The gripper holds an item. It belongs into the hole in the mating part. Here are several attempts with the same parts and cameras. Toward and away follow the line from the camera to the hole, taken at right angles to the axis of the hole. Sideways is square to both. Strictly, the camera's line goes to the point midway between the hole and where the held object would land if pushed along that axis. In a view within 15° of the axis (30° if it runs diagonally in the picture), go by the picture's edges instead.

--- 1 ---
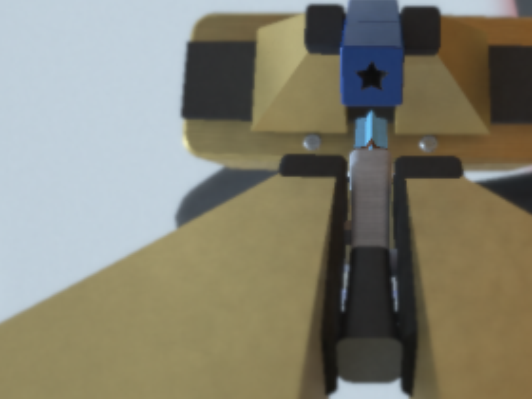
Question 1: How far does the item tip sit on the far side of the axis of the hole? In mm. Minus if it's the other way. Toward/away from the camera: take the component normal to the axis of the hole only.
0.0
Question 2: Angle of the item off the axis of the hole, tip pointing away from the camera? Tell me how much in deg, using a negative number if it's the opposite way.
0
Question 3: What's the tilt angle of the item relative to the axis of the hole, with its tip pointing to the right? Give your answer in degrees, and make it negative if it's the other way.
0
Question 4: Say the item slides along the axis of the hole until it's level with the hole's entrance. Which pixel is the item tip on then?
[372, 77]

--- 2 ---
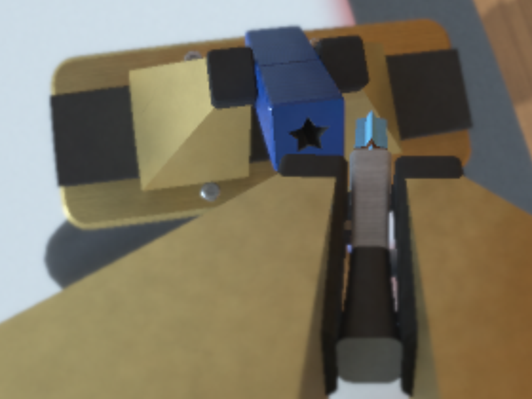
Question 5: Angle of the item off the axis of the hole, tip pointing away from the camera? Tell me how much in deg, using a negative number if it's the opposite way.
9
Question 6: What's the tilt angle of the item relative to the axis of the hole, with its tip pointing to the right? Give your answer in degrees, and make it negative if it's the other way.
16
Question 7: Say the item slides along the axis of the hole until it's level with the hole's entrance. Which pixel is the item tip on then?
[369, 119]

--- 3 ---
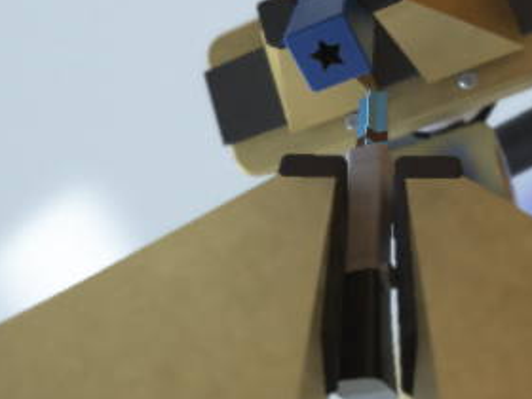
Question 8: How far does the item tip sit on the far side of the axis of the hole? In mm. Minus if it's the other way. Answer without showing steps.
0.5
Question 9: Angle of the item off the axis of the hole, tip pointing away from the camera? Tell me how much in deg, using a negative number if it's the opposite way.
-8
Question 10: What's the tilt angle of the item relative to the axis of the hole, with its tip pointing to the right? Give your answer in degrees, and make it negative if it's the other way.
0
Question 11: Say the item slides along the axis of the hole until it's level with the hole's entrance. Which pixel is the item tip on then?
[376, 62]

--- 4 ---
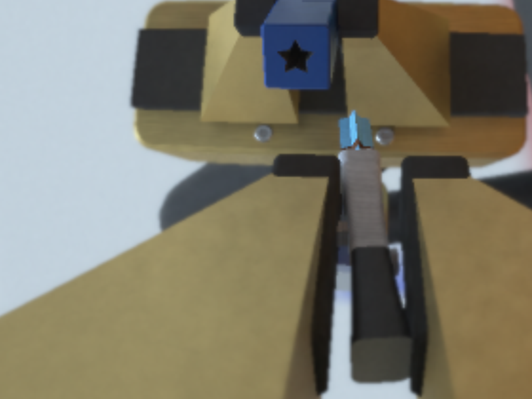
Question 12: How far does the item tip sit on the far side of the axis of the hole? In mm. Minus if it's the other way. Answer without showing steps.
3.9
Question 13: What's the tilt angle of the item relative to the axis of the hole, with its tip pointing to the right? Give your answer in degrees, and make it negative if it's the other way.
-5
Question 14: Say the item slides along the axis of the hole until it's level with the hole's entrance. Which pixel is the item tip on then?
[356, 91]

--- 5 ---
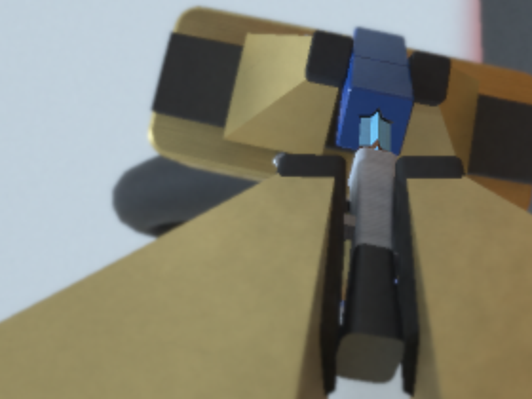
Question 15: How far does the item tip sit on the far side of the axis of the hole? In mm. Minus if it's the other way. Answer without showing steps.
-4.7
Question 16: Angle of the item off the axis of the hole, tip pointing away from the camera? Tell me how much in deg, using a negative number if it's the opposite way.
0
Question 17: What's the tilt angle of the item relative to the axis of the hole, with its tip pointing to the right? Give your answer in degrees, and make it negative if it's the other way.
1
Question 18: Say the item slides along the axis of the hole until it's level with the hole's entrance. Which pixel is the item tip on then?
[374, 99]

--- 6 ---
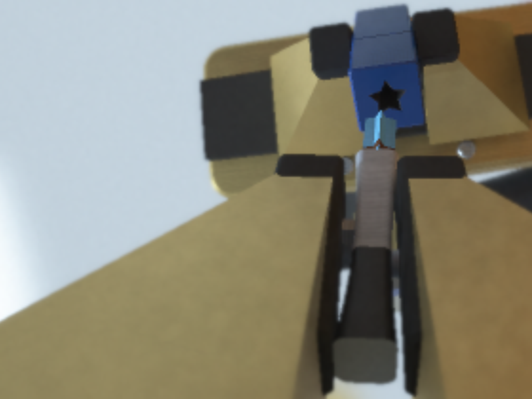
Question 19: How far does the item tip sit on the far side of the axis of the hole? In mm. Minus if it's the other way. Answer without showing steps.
0.5
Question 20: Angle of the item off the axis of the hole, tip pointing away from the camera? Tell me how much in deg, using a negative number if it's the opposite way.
0
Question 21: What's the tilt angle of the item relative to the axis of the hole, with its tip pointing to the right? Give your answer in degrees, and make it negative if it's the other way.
2
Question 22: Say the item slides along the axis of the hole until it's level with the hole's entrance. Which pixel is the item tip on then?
[380, 101]

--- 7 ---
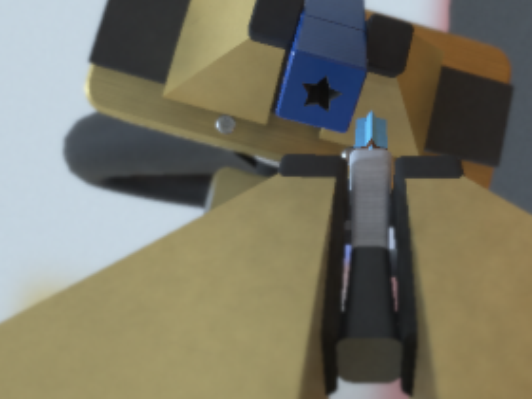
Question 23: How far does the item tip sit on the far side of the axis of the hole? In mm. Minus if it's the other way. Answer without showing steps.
4.6
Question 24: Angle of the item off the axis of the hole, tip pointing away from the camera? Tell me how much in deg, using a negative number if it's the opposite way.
3
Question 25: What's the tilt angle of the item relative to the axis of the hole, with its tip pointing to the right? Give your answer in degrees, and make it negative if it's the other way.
2
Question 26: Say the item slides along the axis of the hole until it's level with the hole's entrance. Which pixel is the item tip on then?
[371, 122]
